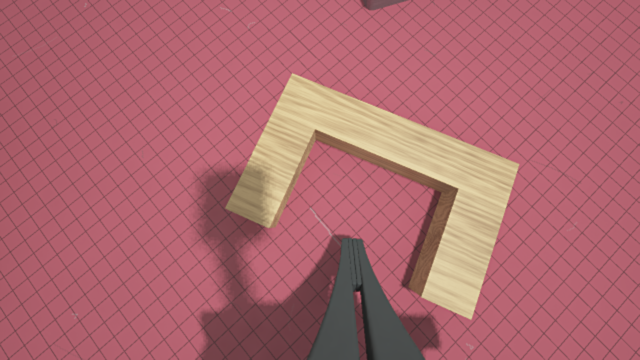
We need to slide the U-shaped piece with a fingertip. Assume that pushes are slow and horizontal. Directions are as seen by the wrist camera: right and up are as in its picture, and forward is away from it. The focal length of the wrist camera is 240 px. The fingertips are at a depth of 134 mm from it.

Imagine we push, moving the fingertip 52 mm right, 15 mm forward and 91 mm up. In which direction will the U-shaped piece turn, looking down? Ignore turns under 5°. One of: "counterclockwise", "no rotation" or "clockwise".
counterclockwise

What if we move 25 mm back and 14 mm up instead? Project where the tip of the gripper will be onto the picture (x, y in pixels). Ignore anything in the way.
[358, 224]

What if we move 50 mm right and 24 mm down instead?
[440, 284]

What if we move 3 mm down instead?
[351, 247]

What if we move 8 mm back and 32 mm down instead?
[353, 307]
